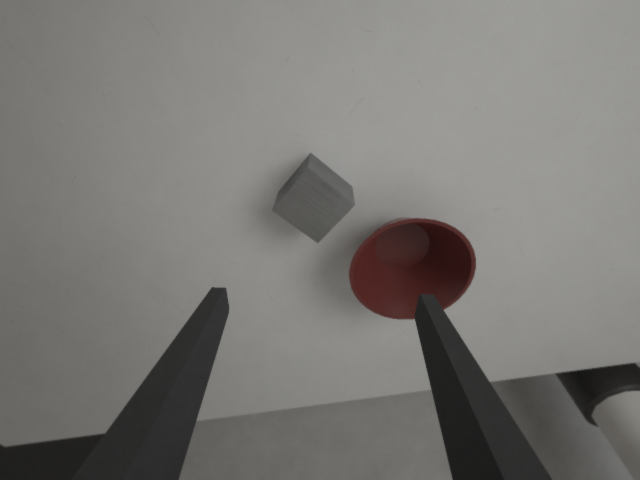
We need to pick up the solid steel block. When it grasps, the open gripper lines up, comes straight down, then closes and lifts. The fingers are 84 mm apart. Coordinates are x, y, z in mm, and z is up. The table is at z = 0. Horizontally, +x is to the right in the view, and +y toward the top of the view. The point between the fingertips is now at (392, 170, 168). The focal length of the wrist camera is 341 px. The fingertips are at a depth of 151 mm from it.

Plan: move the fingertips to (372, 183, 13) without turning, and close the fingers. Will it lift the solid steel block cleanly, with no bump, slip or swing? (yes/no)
no

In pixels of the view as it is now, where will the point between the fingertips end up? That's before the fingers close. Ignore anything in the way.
(302, 162)

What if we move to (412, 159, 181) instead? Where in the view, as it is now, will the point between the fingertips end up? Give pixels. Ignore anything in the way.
(367, 342)

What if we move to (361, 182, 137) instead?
(263, 240)

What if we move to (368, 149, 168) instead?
(271, 335)

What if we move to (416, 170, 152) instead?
(372, 280)
